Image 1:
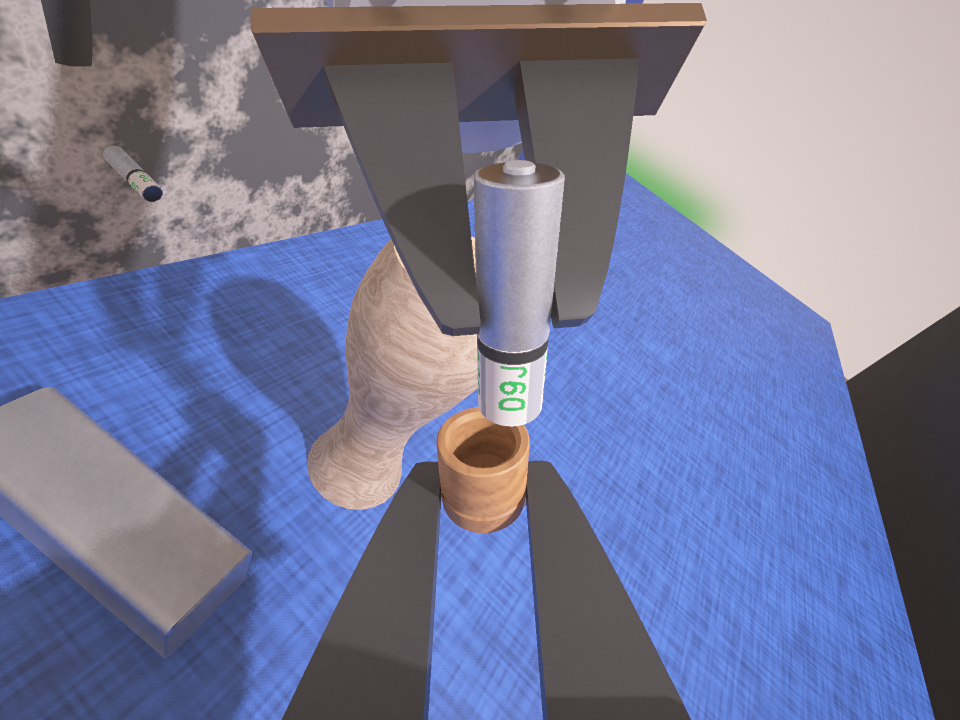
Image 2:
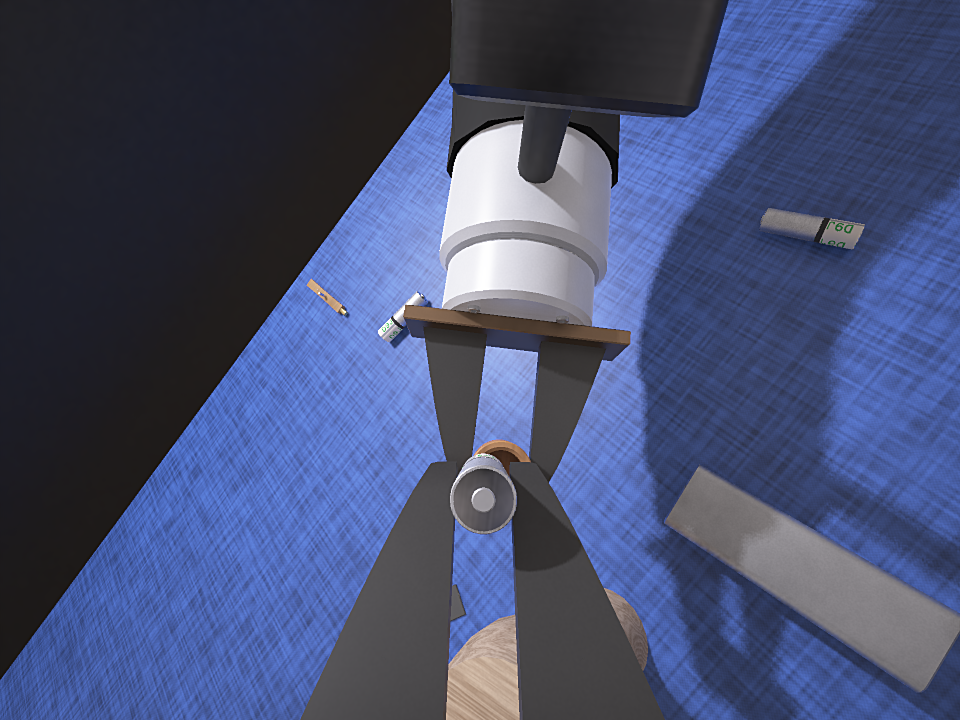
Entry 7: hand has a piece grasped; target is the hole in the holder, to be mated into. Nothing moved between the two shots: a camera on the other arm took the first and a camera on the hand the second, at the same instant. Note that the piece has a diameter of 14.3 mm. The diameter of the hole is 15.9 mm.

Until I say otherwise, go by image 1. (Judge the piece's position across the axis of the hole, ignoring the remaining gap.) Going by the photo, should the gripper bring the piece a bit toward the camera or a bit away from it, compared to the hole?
A bit toward the camera, 1 mm.
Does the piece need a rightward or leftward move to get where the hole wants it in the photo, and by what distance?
Leftward, 6 mm
